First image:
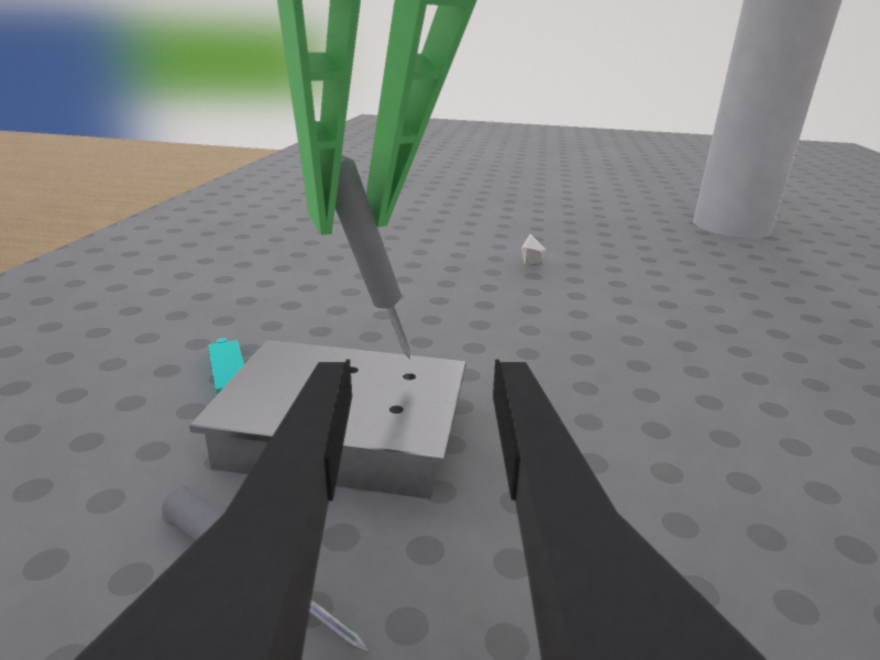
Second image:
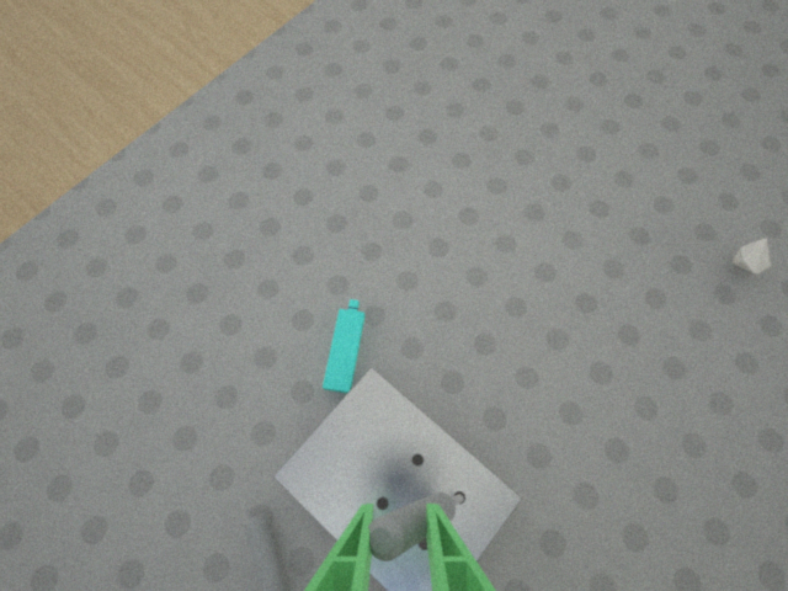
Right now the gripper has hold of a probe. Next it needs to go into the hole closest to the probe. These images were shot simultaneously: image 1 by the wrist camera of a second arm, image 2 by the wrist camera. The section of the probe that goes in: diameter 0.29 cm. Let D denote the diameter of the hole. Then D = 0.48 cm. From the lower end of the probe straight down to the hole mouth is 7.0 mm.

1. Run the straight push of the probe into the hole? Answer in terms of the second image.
No. Swing the probe's back end 21° right and 5° up in the image, pivoting on its tip. Then push it straight in.
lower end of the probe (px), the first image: (409, 358)
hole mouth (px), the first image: (409, 376)
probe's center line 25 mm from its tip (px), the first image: (389, 306)
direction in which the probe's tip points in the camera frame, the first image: [0.23, 0.72, 0.65]
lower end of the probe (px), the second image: (462, 497)
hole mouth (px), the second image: (459, 497)
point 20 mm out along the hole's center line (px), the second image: (466, 499)
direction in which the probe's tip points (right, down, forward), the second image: [0.36, 0.24, 0.90]
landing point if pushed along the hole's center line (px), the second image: (460, 496)
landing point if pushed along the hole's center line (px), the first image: (409, 375)
